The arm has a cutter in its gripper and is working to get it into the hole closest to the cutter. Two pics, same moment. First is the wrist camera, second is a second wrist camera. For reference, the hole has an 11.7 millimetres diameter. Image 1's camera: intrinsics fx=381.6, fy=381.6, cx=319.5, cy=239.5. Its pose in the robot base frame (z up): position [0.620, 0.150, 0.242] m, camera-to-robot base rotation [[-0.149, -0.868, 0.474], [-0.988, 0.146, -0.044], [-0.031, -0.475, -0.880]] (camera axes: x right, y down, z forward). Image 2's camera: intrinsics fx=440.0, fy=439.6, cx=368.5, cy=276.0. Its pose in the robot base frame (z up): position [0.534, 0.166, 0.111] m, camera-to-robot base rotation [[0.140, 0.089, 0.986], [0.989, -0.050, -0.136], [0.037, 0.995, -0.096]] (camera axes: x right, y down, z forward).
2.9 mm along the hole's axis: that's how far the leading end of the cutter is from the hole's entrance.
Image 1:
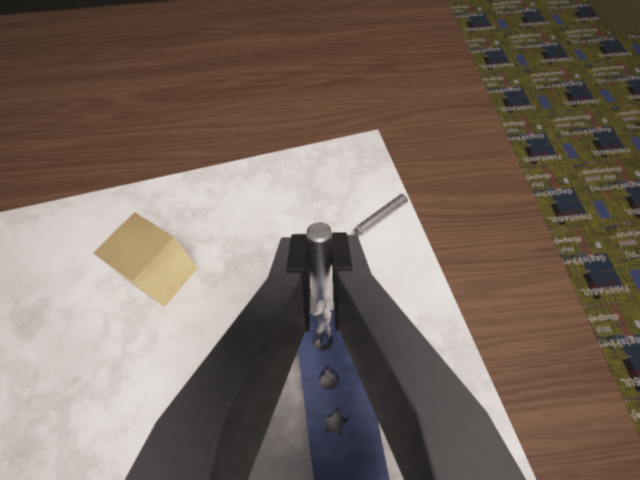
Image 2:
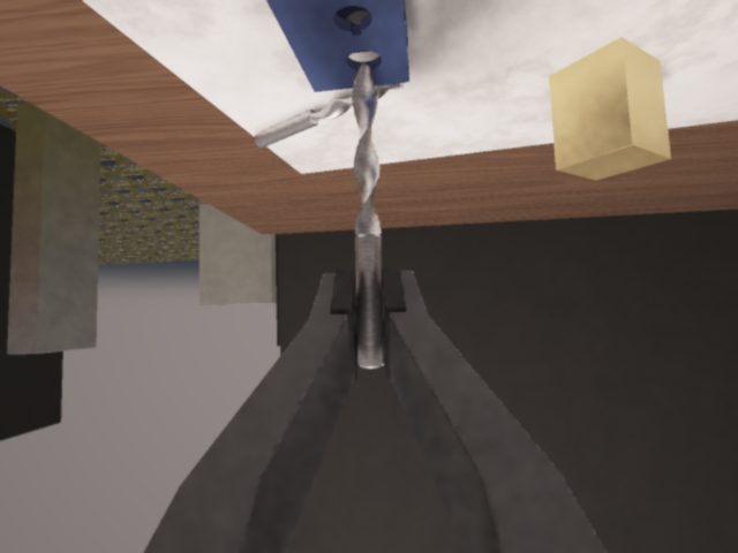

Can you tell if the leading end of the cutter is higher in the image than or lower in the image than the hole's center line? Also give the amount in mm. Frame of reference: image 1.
0.0 mm
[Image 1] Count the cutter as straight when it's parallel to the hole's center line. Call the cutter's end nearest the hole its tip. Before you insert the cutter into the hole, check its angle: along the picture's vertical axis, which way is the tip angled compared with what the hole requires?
Down
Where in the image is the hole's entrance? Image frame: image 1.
(322, 340)
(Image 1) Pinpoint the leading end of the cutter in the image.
(322, 339)
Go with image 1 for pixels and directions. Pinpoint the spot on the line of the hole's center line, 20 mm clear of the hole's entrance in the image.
(321, 330)
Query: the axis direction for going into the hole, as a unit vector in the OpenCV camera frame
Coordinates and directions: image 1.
[0.03, 0.47, 0.88]
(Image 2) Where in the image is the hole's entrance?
(364, 61)
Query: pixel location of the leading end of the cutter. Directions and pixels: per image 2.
(364, 69)
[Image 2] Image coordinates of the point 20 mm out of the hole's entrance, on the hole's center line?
(366, 118)
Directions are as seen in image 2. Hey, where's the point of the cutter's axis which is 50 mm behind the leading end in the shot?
(367, 219)
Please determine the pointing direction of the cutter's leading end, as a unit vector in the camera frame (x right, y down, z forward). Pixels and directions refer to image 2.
[-0.02, -1.00, -0.04]
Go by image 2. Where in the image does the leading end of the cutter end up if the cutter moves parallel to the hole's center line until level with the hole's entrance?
(364, 61)
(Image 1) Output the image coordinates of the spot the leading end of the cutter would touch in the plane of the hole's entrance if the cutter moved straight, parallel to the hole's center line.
(322, 340)
